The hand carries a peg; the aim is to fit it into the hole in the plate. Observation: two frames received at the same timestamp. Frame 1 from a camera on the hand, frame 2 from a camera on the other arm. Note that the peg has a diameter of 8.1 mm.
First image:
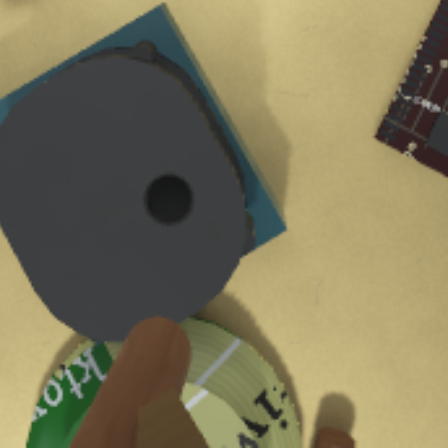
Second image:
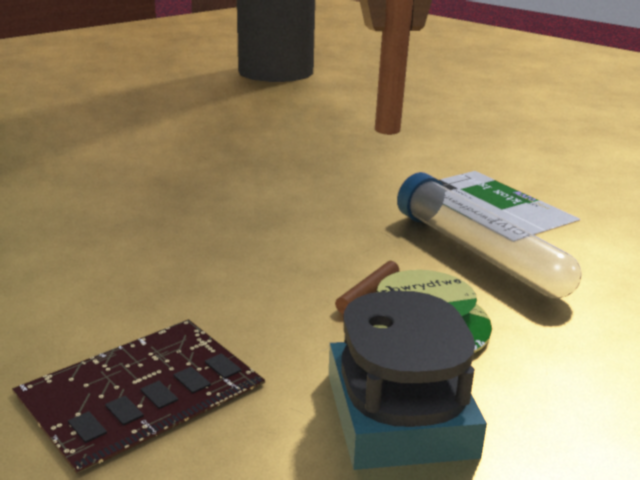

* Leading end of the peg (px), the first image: (157, 353)
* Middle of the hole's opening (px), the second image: (381, 320)
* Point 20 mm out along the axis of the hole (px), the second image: (384, 270)
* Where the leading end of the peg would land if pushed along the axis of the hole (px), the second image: (374, 315)
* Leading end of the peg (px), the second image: (387, 129)
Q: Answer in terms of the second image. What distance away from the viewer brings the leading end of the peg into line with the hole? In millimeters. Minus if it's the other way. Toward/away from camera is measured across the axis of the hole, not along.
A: -3
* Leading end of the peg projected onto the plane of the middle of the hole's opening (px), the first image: (185, 211)
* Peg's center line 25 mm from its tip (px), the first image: (126, 431)
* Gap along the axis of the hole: 68 mm
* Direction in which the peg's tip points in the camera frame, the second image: [-0.03, 0.85, 0.53]
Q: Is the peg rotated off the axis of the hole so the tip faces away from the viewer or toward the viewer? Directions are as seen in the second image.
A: Away
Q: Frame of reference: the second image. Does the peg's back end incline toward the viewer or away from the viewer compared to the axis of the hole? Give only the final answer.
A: Toward
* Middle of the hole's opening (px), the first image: (169, 199)
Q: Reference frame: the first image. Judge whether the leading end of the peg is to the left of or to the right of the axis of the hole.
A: Right
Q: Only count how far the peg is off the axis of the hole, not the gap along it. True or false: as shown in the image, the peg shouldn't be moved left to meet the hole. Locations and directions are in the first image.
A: False
